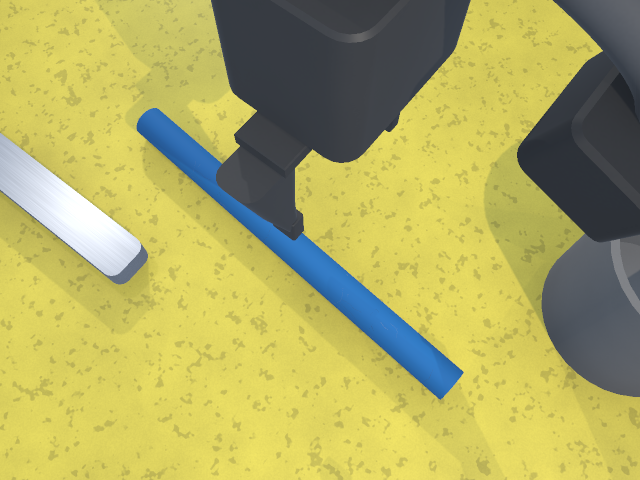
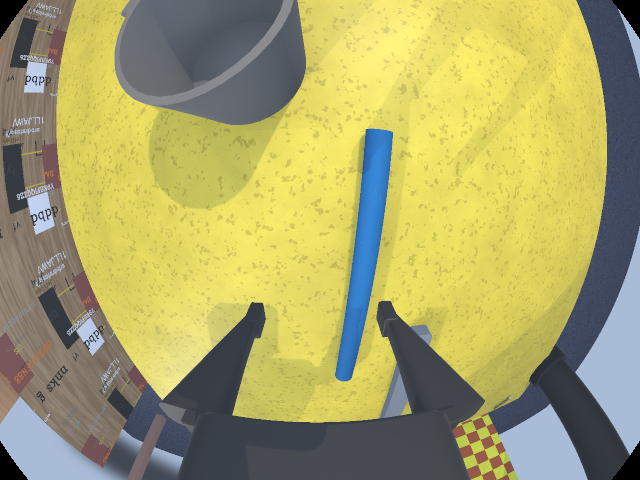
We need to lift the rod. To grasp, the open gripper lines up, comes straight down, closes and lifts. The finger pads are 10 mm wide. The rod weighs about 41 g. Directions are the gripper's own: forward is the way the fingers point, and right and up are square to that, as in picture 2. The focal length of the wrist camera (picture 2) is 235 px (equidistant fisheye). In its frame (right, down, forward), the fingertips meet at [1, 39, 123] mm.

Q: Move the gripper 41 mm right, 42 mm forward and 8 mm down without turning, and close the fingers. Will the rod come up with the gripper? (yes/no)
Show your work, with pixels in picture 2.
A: Open fingertips: [334, 284] and [415, 281]
Their height above the table: 6 mm
Way in: clear.
The fingers overlap it by 10 mm from their tips.
Width at the pads: 16 mm
Once gripped, the pads press on it head-on.
Weight: about 41 g
Center of mass: [361, 285], 0 mm horizontally from the middle of where it's gripped
The pads can hold that.
Answer: yes

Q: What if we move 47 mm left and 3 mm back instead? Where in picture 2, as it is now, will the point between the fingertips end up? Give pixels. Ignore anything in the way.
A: [236, 313]

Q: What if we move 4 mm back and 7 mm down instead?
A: [321, 326]
